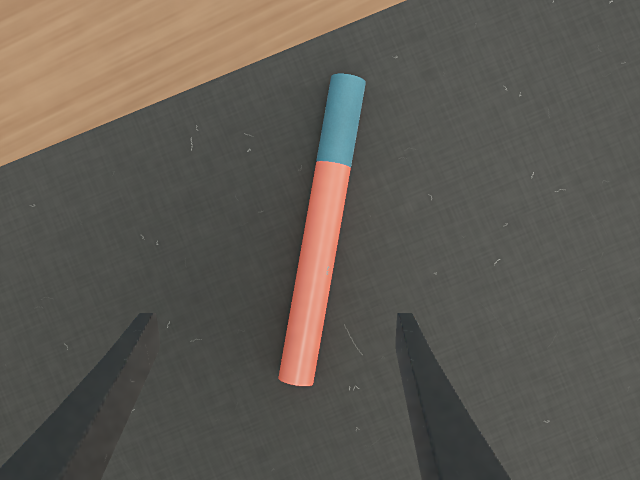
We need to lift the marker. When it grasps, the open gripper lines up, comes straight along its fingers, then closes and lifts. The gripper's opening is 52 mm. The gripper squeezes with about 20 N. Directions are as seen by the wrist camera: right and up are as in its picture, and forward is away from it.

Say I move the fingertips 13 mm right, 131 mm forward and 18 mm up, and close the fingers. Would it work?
Yes.

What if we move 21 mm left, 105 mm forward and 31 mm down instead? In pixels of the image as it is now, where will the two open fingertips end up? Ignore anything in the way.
(181, 362) and (309, 362)

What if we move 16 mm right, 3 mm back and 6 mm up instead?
(230, 304) and (473, 304)

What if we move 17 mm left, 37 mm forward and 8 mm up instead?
(137, 281) and (319, 281)

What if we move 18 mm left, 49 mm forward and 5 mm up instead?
(145, 285) and (313, 285)

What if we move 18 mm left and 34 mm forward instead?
(130, 309) and (316, 309)

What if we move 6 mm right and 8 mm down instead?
(185, 365) and (423, 365)

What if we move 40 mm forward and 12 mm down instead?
(198, 349) and (377, 349)

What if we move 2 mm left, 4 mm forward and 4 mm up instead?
(155, 308) and (386, 309)
